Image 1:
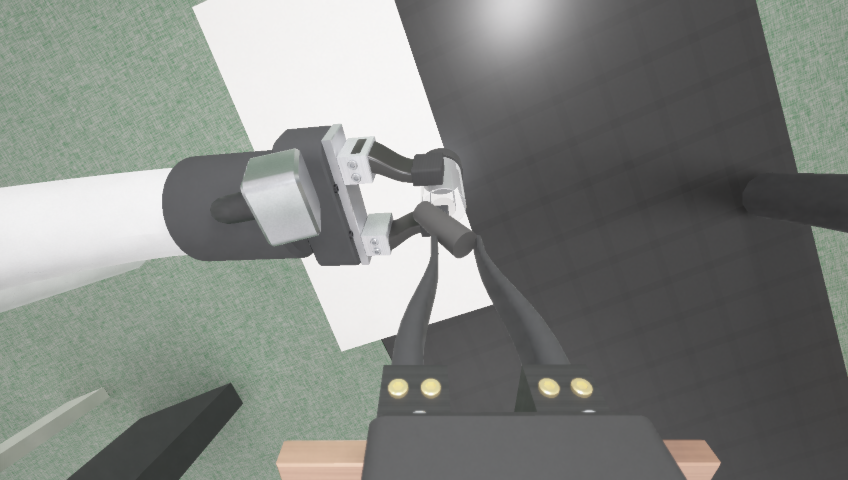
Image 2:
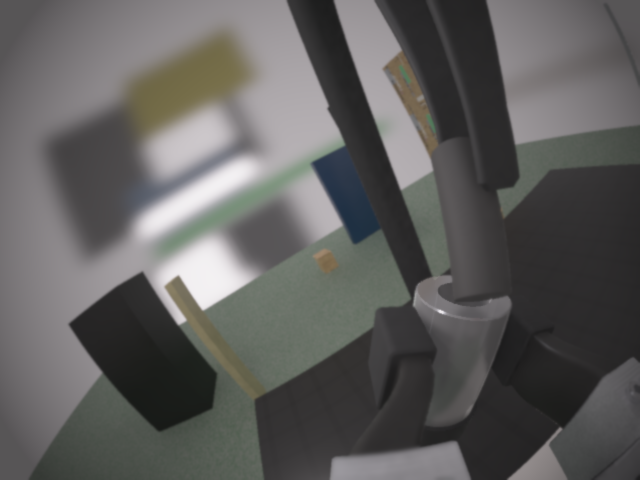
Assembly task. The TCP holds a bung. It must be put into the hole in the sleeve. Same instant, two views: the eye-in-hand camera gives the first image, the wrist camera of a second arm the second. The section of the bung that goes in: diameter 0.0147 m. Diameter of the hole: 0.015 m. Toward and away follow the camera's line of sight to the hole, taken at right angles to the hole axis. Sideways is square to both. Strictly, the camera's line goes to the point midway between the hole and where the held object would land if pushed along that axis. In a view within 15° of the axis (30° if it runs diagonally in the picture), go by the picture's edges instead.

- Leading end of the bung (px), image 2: [482, 297]

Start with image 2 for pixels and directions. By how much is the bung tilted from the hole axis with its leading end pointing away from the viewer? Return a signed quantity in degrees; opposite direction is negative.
-31

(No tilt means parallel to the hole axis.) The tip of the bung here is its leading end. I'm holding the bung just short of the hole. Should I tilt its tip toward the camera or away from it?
Away from the camera.
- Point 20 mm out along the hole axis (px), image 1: [444, 229]
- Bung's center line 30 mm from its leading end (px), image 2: [463, 177]
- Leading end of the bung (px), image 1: [422, 211]
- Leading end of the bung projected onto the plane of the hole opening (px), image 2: [478, 315]
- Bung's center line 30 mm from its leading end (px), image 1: [456, 238]
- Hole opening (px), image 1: [443, 208]

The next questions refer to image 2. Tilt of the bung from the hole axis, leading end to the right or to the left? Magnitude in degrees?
Right, 17°
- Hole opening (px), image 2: [464, 293]
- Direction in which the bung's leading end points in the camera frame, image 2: [-0.05, 0.94, -0.35]
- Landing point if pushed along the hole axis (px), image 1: [422, 206]
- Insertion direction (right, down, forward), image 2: [0.00, 0.97, 0.25]

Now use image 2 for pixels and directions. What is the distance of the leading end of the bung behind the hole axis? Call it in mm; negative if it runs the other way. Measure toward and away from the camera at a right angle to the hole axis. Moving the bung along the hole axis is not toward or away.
-10.9

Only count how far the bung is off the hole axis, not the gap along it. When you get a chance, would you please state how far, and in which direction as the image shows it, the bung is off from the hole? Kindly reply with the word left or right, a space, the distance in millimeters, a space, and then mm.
right 4.7 mm

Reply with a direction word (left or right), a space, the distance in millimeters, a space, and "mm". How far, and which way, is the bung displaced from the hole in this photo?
right 4.7 mm

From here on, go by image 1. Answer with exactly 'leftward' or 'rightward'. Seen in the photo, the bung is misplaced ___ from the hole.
leftward

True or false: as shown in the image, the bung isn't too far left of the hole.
False

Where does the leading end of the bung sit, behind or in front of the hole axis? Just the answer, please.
In front
